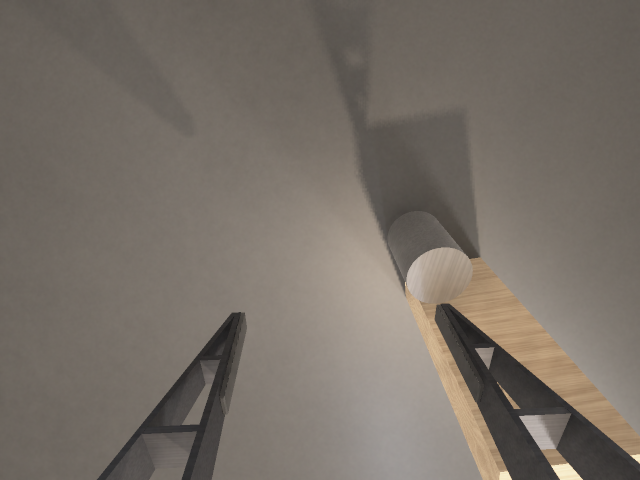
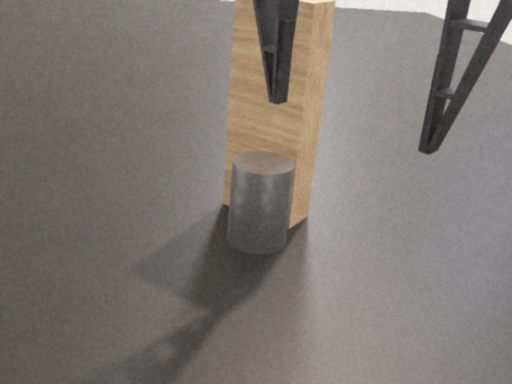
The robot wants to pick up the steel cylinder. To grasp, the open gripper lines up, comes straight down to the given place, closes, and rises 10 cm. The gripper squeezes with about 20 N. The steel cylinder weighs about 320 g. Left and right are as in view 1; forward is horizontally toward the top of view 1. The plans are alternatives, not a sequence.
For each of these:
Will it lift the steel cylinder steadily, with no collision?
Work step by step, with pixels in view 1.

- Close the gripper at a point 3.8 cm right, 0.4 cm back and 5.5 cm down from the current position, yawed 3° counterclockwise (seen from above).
Open fingertips: (332, 262) and (470, 249)
Their height above the table: 3.0 cm
Way in: clear.
The fingers overlap it by 1.8 cm from their tips.
Width at the pads: 3.2 cm
Once gripped, the pads press on it head-on.
Weight: about 320 g
Center of mass: (425, 254), 0.4 cm horizontally from the middle of where it's gripped
The pads can hold that.
Answer: Yes.

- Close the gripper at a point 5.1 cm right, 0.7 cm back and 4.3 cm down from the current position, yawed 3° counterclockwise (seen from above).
Open fingertips: (359, 278) and (504, 264)
Their height above the table: 4.1 cm
Way in: clear.
The fingers overlap it by 0.6 cm from their tips.
Width at the pads: 3.3 cm
Once gripped, the pads press on it head-on.
Weight: about 320 g
Center of mass: (425, 254), 0.1 cm horizontally from the middle of where it's gripped
The pads can hold that.
Answer: Yes.
